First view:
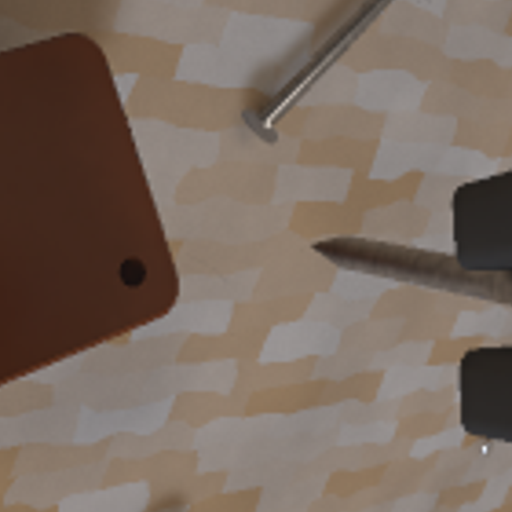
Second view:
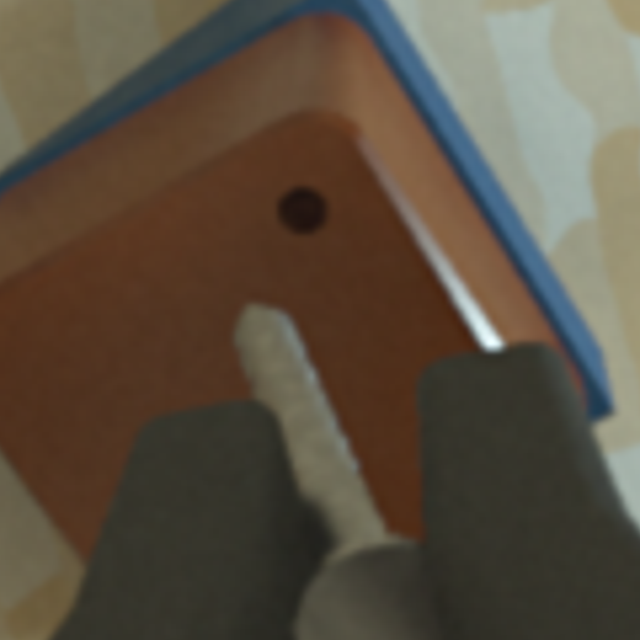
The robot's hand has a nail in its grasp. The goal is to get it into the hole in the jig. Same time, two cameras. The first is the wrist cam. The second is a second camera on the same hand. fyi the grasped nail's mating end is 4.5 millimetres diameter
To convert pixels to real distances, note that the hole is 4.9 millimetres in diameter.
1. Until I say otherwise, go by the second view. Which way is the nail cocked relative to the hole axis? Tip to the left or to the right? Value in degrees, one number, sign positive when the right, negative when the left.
-11
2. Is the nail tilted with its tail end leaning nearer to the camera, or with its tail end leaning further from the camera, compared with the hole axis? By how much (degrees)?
4 deg nearer
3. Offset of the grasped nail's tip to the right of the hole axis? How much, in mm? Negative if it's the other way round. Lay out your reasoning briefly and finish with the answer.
Tip at (251, 306), hole at (302, 210)
Gap along the axis ≈ 37.2 mm
Pushed straight in, it lands at (271, 148)
Its miss has a component of 37.6 px to the left
Scale that way ≈ 10.87 px/mm
Offset = 37.6 / 10.87 = 3.5 mm
Final answer: -3.5
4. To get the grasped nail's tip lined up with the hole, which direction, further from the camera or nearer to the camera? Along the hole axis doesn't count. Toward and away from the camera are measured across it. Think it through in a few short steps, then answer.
The second view: tip at (251, 306), hole at (302, 210)
The first view: tip at (313, 245), hole at (132, 272)
Let g be the gap along the axis, d the offset away from the second view's camera, and s the offset to the right in the second view
s ≈ -3.5 mm
In the second view it looks 7.6 mm out along the axis: 0.35 g + 0.94 d + 0.02 s = 7.6
In the first view it looks 24.7 mm out along the axis: 0.51 g - 0.79 d - 0.35 s = 24.7
Solving: g = 37.2 mm, d = -5.7 mm
Final answer: Further
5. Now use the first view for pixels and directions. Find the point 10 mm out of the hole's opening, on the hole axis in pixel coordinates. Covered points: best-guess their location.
(166, 268)
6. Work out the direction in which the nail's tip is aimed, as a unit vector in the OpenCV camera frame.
[-0.38, -0.13, 0.91]
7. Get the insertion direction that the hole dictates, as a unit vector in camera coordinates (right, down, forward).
[-0.38, 0.07, 0.92]
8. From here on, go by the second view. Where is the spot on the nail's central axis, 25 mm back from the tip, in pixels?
(304, 434)
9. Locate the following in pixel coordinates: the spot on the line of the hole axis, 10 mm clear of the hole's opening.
(299, 250)
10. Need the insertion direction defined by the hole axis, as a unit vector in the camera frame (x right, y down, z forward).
[0.00, -0.40, 0.92]
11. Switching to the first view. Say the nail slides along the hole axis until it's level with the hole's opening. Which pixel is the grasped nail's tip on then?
(167, 263)
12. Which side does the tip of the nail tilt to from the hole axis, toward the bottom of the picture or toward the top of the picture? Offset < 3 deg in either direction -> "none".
Up
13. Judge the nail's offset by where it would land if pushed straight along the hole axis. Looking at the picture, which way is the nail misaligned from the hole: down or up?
Up
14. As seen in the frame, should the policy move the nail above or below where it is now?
Below
